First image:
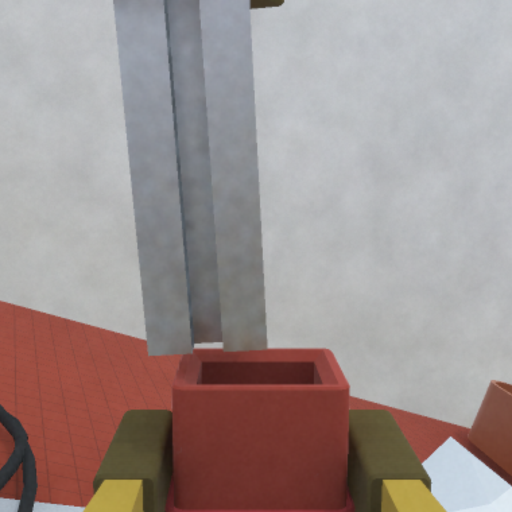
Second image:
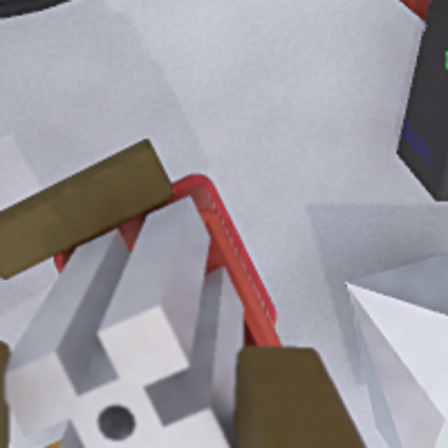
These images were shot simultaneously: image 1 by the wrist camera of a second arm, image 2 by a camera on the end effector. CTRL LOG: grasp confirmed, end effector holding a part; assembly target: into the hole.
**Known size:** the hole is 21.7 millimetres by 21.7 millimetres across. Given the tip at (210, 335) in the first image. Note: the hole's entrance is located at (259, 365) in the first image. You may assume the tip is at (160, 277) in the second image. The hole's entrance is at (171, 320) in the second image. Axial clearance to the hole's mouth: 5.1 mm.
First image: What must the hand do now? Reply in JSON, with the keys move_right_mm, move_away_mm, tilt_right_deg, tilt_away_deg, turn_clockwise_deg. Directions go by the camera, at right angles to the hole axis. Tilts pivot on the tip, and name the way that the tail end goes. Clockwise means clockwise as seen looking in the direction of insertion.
{"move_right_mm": 8.7, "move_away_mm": -2.0, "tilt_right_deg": 3, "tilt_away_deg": 5, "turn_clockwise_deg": -1}
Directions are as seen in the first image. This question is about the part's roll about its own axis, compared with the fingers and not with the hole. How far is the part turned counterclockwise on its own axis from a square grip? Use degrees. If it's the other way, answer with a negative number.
27
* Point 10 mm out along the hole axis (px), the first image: (259, 310)
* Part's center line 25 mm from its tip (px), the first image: (200, 194)
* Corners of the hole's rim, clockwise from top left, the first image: (201, 351), (314, 351), (326, 381), (194, 381)
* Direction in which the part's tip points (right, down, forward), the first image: [0.06, 0.95, 0.30]
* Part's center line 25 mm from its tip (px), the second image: (147, 318)
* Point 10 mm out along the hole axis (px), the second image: (174, 338)
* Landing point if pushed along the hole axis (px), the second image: (158, 270)
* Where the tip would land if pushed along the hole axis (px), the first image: (210, 362)
